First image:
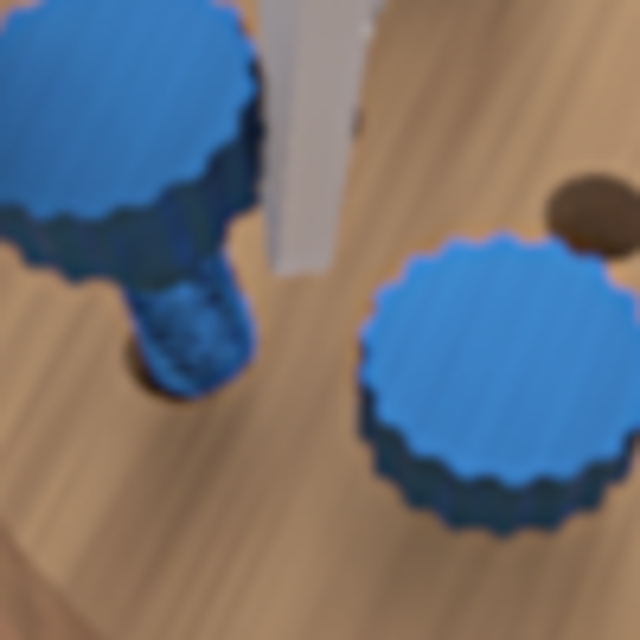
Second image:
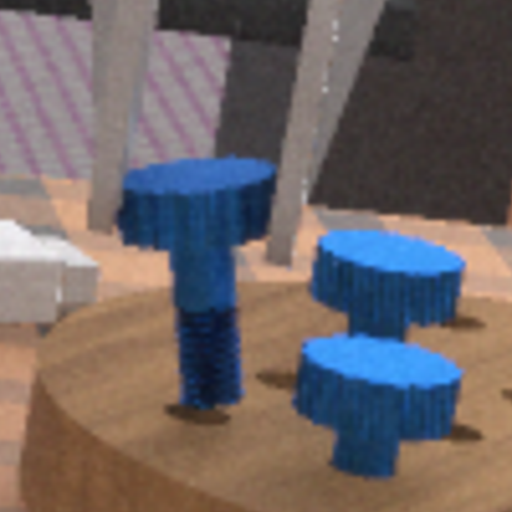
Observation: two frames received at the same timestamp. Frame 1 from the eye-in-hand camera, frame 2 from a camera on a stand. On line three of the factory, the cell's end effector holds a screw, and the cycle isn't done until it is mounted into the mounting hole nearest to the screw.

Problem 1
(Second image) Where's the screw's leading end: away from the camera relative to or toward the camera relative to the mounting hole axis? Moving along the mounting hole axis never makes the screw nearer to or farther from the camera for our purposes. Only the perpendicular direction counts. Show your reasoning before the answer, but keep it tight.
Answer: The second image: tip at [212, 400], mounting hole at [197, 414]
The first image: tip at [204, 349], mounting hole at [181, 353]
Let g be the gap along the axis, d the offset away from the second image's camera, and s the offset to the right in the second image
s ≈ 1.5 mm
In the second image it looks 1.9 mm out along the axis: 0.96 g + 0.29 d = 1.9
In the first image it looks 0.3 mm out along the axis: 0.57 g + 0.82 d + 0.04 s = 0.3
Solving: g = 2.4 mm, d = -1.4 mm
Answer: toward
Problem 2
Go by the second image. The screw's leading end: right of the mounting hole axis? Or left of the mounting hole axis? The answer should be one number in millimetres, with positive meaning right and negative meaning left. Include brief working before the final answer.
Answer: Tip at [212, 400], mounting hole at [197, 414]
Gap along the axis ≈ 2.4 mm
Pushed straight in, it lands at [209, 419]
Its miss has a component of 12.7 px right
Scale that way ≈ 8.29 px/mm
Offset = 12.7 / 8.29 = 1.5 mm
Answer: 1.5
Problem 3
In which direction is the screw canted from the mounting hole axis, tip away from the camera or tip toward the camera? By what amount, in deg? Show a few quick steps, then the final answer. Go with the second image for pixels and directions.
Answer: If it were straight, the screw would be seen about 73° from end-on
It's seen about 75° from end-on
Its top leans 75 - 73 = 2° away from the camera, so its tip points toward the camera
Answer: toward, 2°
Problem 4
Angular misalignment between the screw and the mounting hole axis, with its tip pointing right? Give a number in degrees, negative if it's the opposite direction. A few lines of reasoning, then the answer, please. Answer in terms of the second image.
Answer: Tip at [212, 400]
20 mm back along its center line: [200, 239]
If it were straight, that would be at [238, 241]
The difference has a component of 38.4 px left
At about 8.4 px/mm, that's 38.4 / 8.4 = 4.6 mm
Its top leans asin(4.6 / 20) = 13° that way, so its tip points right
Answer: 13
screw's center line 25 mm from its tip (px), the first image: [112, 119]
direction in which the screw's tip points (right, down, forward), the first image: [0.25, 0.48, 0.84]
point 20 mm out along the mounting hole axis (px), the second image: [223, 256]
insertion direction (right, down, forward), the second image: [-0.13, 0.94, 0.33]
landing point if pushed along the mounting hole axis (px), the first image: [203, 369]
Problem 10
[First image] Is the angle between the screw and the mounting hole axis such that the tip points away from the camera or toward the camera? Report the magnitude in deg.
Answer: 0°
